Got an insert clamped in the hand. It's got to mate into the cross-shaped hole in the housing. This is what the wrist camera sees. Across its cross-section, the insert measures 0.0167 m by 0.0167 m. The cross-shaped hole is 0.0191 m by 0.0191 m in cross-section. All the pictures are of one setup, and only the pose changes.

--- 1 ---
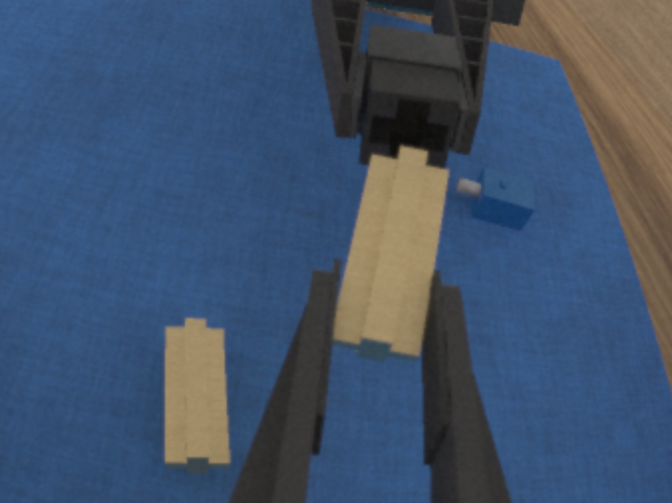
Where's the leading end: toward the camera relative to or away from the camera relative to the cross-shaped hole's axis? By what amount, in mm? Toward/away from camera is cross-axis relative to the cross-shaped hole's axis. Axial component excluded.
3.1 mm toward

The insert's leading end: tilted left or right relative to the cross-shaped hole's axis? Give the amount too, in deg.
11 degrees right

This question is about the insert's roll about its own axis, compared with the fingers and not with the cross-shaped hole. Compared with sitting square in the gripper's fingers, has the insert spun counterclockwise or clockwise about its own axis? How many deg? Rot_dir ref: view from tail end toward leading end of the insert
1 degree counterclockwise

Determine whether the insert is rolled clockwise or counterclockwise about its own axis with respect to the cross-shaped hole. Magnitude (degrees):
0 degrees

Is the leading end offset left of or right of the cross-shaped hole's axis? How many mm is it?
0.2 mm left
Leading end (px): (408, 169)
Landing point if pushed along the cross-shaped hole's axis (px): (407, 123)
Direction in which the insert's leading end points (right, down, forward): [0.19, -0.83, 0.53]
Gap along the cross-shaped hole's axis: 19.8 mm

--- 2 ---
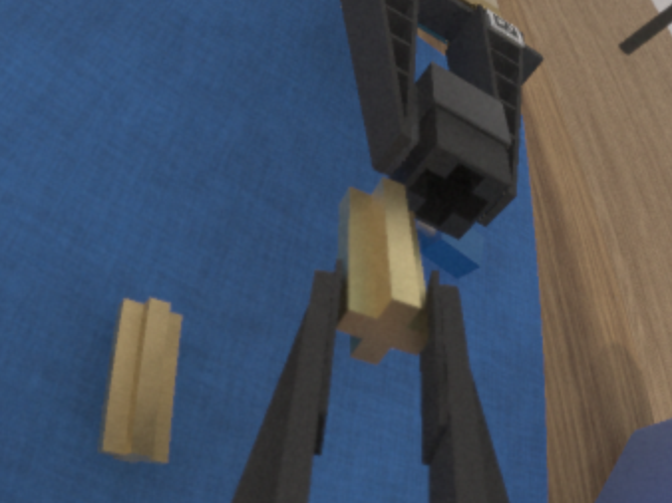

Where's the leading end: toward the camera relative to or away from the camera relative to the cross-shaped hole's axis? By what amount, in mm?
2.0 mm toward

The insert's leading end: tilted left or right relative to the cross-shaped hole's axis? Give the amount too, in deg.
5 degrees left

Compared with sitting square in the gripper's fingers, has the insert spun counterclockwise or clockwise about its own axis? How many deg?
19 degrees clockwise

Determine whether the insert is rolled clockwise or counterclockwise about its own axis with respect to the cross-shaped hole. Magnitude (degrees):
4 degrees counterclockwise

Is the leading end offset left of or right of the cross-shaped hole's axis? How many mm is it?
17.3 mm left
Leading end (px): (376, 208)
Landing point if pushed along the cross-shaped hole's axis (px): (378, 189)
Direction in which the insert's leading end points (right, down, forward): [-0.03, -0.47, 0.88]
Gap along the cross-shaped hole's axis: 7.2 mm

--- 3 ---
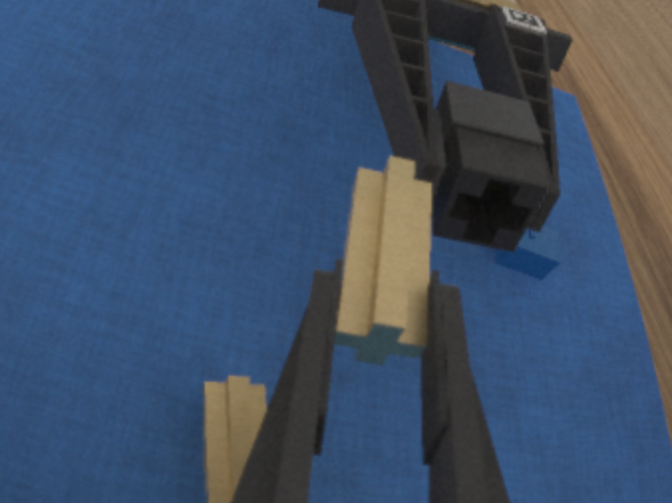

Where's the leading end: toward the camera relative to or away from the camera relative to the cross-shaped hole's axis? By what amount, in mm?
13.2 mm toward

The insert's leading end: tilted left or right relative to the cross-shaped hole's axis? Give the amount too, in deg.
5 degrees right

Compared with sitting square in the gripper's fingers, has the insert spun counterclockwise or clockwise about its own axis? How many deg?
6 degrees clockwise

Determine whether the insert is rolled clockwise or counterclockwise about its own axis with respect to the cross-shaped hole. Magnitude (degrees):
1 degree counterclockwise

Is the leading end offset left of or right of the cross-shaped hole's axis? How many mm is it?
22.0 mm left
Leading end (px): (392, 183)
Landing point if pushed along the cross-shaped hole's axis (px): (392, 179)
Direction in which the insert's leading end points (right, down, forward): [0.08, -0.70, 0.71]
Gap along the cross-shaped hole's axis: 1.8 mm

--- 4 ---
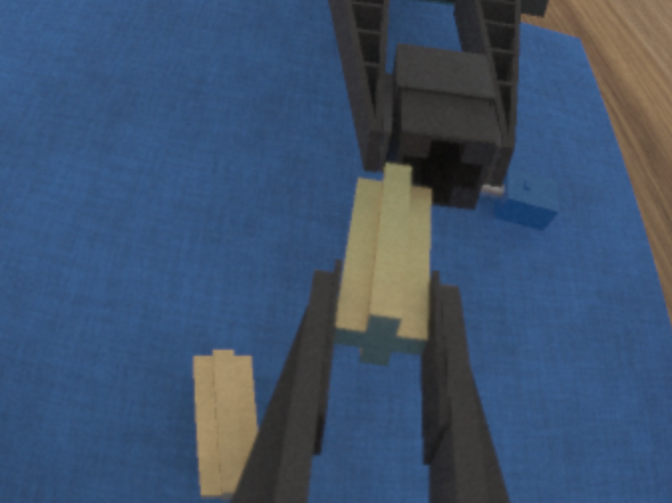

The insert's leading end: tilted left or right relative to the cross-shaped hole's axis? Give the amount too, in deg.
3 degrees right

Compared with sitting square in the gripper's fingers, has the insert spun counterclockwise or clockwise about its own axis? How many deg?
0 degrees

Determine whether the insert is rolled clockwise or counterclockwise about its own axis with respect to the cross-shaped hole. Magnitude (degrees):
0 degrees

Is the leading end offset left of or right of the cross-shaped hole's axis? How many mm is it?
11.2 mm left
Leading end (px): (392, 192)
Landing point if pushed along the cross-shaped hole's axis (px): (393, 172)
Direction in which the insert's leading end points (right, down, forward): [0.08, -0.62, 0.78]
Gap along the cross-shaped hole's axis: 7.0 mm

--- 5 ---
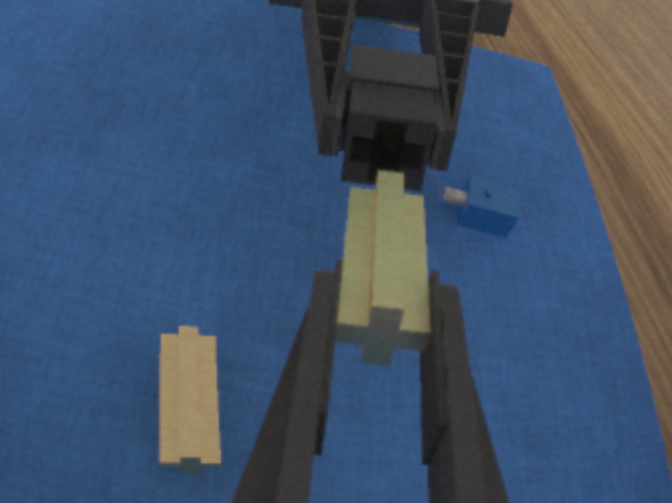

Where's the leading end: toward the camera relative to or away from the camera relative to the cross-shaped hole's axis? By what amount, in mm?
0.0 mm

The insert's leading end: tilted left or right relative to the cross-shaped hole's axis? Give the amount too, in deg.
0 degrees

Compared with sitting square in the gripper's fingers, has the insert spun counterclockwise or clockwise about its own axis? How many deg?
0 degrees

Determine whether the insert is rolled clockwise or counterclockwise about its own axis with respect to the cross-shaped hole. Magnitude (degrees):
0 degrees

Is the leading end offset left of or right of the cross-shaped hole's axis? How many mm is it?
0.0 mm
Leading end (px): (385, 201)
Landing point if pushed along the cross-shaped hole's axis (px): (386, 153)
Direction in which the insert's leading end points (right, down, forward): [0.03, -0.54, 0.84]
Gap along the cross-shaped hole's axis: 20.4 mm

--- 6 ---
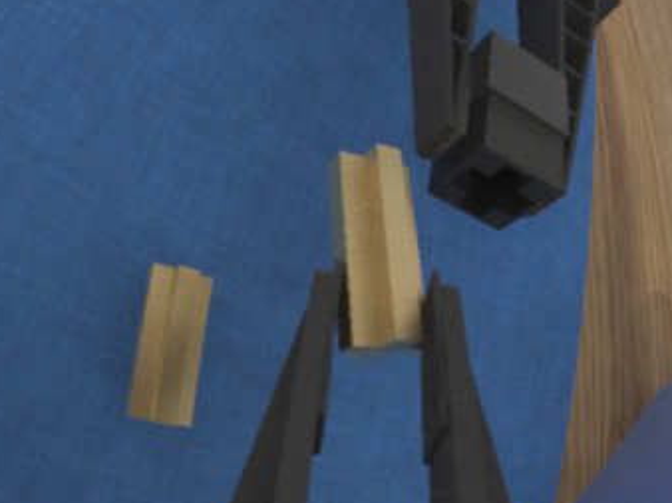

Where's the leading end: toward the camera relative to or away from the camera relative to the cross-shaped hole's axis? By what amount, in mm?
6.9 mm toward

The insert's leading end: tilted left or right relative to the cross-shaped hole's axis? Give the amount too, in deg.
16 degrees left

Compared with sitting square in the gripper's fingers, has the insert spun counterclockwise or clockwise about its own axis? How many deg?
24 degrees clockwise

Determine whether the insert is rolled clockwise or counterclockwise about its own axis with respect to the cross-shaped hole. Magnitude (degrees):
1 degree clockwise

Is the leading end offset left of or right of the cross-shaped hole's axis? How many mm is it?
28.4 mm left
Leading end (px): (368, 165)
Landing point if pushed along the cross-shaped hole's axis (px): (371, 152)
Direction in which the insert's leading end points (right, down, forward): [-0.08, -0.85, 0.53]
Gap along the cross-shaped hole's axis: 3.8 mm

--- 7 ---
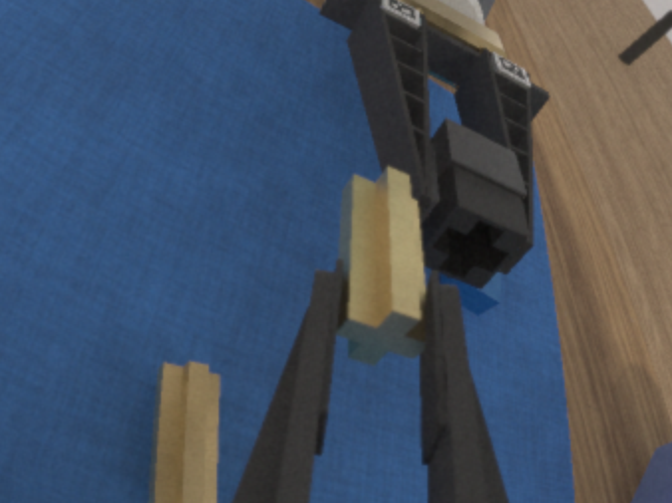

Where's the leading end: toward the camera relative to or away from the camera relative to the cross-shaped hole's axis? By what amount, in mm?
22.4 mm toward

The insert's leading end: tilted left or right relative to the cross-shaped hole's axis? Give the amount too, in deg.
2 degrees left

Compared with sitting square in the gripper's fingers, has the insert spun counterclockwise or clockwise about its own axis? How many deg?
22 degrees clockwise

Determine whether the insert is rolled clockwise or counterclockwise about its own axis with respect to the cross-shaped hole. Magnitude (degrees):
1 degree clockwise

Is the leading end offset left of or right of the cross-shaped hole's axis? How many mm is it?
21.2 mm left
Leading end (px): (380, 195)
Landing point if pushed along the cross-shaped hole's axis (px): (380, 186)
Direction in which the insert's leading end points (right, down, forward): [0.00, -0.58, 0.81]
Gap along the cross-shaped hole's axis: 3.8 mm

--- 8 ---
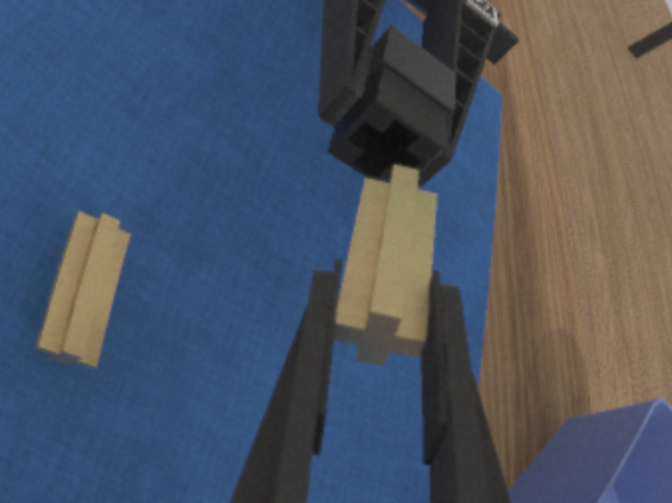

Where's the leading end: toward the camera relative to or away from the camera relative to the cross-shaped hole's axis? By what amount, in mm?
3.7 mm toward

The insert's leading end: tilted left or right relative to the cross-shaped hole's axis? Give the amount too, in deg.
0 degrees

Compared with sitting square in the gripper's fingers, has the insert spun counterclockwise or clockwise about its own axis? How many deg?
3 degrees clockwise

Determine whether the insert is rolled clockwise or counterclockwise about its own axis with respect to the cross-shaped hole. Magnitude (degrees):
26 degrees counterclockwise

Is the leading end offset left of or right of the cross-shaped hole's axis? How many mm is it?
5.0 mm right
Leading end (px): (398, 194)
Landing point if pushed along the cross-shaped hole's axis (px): (406, 142)
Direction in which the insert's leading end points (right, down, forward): [0.13, -0.60, 0.79]
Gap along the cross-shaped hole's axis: 20.4 mm
